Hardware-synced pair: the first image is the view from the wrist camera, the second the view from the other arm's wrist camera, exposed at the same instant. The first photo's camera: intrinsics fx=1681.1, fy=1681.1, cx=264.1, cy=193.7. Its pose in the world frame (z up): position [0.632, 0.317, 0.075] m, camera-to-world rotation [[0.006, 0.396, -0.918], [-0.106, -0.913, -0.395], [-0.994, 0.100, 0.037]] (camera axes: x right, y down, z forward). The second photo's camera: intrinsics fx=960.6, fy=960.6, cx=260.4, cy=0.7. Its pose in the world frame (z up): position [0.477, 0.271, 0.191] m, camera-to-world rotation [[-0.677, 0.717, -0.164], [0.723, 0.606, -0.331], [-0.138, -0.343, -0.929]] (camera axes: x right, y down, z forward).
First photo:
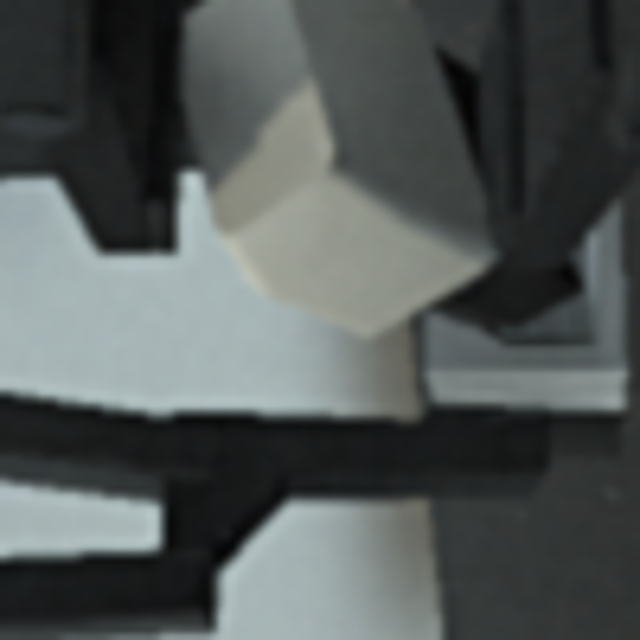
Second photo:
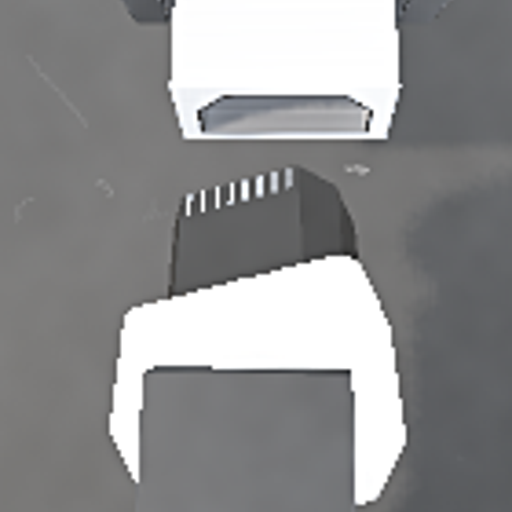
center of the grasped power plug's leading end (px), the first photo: [494, 223]
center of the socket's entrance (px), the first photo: [521, 232]
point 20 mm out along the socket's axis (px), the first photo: [513, 170]
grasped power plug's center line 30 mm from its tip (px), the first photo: [311, 127]
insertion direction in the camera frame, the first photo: [0.18, 0.33, 0.93]
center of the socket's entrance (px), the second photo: [284, 114]
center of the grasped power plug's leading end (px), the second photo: [257, 213]
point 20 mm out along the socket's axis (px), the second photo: [285, 251]
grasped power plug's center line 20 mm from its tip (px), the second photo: [258, 336]
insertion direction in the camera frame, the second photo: [0.00, -0.89, 0.45]
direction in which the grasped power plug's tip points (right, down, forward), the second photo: [-0.01, -0.56, 0.83]
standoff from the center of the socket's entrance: 15.2 mm
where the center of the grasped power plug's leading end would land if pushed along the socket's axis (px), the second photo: [257, 109]
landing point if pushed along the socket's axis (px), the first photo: [502, 267]
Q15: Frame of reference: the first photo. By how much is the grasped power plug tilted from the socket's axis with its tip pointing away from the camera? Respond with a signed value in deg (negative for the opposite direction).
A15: -6
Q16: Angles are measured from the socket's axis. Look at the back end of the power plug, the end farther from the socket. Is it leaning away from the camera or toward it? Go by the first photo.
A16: Away
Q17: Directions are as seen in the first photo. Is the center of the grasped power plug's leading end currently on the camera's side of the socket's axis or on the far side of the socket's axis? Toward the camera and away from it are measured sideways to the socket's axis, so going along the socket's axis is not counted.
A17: camera's side
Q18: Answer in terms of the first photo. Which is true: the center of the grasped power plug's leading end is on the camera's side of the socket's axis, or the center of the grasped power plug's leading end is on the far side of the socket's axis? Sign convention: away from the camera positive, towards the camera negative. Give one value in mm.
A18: -3.6
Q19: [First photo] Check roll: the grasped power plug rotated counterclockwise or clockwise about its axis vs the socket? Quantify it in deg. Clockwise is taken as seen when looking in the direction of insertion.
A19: counterclockwise, 19 degrees
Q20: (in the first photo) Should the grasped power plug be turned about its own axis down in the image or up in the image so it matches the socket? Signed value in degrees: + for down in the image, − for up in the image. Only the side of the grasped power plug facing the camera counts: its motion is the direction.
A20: 19
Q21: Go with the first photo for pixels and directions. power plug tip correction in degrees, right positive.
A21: -29
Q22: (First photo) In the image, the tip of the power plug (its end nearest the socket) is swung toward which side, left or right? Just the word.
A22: right
